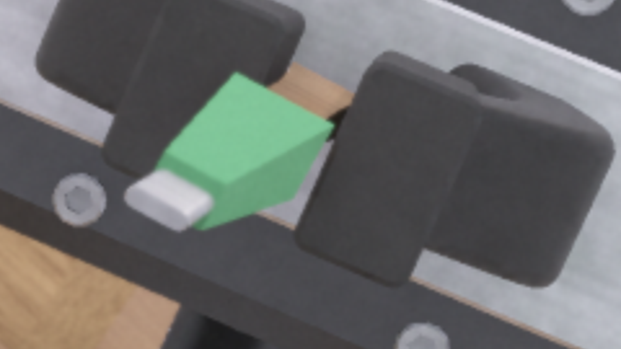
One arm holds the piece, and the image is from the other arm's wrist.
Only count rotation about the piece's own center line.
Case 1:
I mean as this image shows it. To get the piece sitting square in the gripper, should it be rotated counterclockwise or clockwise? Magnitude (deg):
5° counterclockwise
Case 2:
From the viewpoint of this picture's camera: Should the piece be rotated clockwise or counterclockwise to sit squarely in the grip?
Counterclockwise
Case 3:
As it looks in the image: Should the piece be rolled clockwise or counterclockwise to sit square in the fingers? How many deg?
5° counterclockwise
